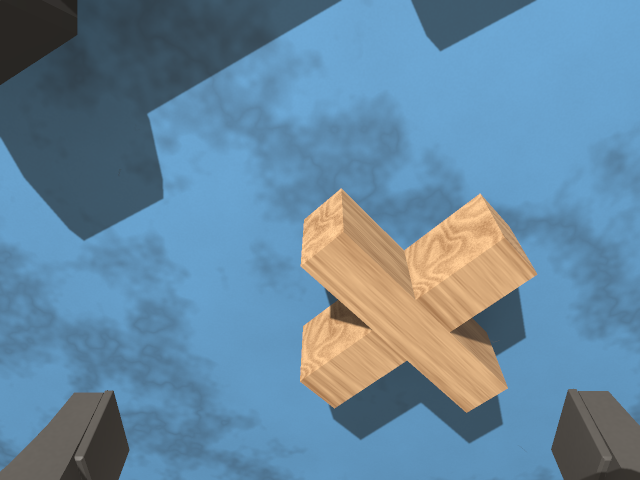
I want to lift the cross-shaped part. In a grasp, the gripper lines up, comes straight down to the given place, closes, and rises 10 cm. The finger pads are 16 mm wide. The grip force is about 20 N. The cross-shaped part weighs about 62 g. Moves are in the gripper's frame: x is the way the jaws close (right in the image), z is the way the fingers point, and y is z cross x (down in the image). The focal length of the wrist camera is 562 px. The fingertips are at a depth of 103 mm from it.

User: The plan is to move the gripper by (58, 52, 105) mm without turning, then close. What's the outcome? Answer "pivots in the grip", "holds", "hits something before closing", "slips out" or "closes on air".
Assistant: hits something before closing

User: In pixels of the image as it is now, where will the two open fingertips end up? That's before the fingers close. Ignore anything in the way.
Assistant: (380, 305) and (586, 304)

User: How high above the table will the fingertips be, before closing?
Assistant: 11 mm

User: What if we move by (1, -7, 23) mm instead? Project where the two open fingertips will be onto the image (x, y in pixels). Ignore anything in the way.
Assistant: (156, 314) and (531, 312)
